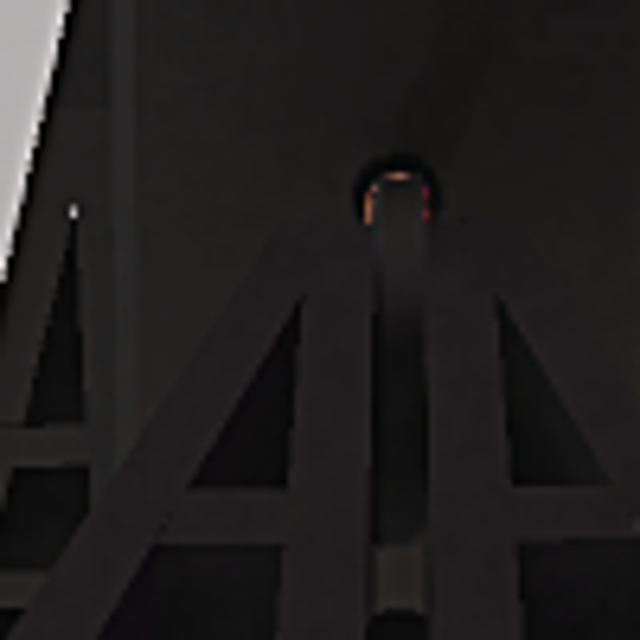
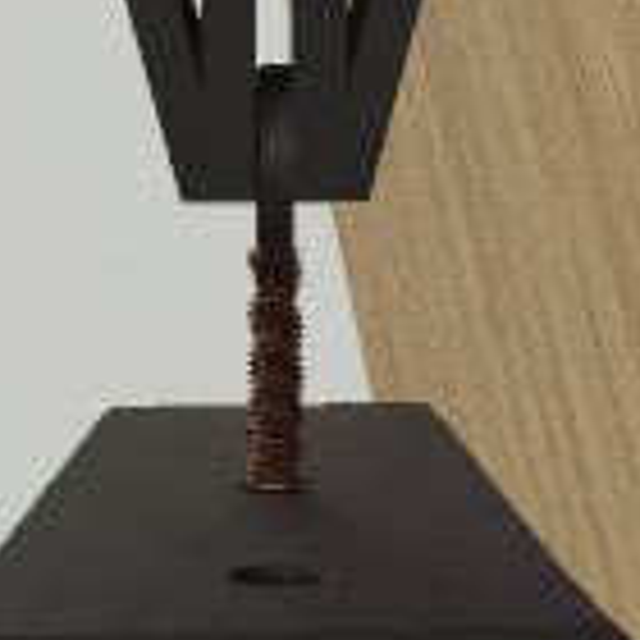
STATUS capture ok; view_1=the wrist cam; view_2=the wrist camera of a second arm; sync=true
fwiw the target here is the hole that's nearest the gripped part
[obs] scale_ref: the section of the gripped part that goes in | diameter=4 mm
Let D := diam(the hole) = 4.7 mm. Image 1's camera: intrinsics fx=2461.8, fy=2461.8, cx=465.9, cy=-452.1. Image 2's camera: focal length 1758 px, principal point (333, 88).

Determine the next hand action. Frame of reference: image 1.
It's lined up and straight, so guide it straight in.
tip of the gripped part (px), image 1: (399, 202)
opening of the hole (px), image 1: (398, 196)
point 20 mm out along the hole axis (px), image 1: (399, 339)
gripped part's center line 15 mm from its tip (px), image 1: (399, 306)
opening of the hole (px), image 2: (276, 486)
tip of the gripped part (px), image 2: (276, 485)
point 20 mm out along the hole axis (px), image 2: (274, 186)
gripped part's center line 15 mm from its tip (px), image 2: (275, 258)
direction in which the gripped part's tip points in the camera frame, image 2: [0.01, 1.00, -0.06]
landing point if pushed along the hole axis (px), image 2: (276, 487)
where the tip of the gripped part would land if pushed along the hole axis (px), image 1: (399, 201)

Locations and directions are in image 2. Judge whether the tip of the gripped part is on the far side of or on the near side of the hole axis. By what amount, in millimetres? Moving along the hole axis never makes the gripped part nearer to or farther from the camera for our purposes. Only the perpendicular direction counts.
0.3 mm to the near side
